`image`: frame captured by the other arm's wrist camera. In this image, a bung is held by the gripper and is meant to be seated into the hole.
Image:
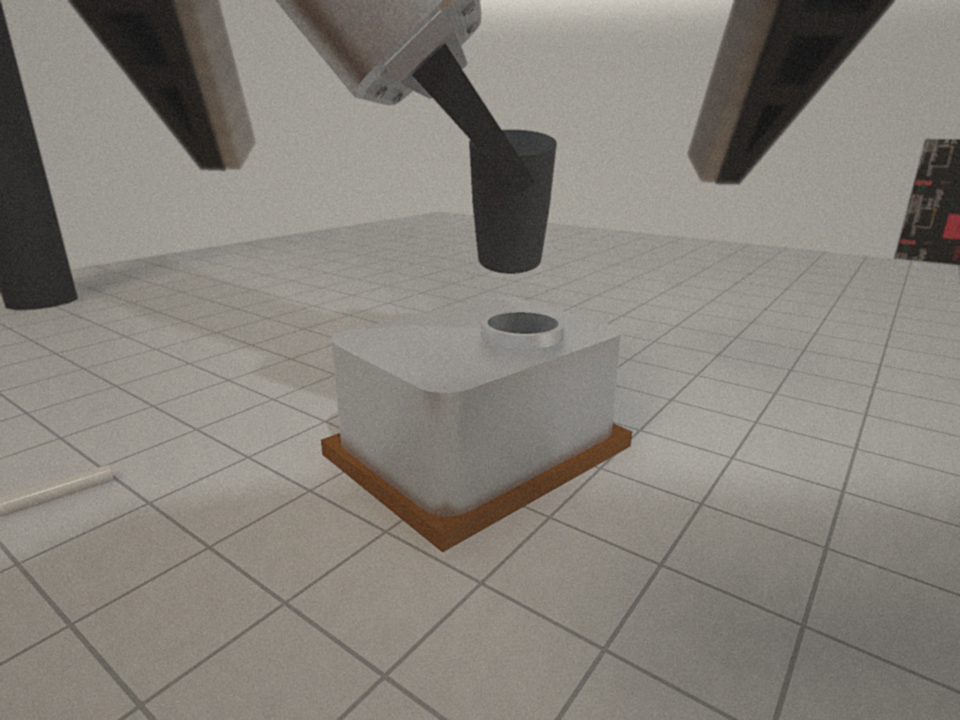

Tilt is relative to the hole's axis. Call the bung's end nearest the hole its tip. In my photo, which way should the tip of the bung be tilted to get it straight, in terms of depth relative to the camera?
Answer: Toward the camera

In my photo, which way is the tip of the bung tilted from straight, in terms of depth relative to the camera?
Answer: Away from the camera

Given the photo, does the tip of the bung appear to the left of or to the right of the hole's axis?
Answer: Left

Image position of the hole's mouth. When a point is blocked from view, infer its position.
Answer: [522, 322]

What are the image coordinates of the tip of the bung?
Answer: [509, 258]

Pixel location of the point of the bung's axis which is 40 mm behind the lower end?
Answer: [512, 156]

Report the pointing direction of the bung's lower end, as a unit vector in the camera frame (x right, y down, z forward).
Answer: [0.01, 0.80, 0.60]

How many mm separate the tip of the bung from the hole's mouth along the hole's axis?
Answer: 26.4 mm

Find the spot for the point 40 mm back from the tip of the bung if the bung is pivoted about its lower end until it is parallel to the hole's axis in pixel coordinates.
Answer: [512, 150]

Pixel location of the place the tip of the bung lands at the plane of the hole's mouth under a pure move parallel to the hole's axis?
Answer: [508, 322]
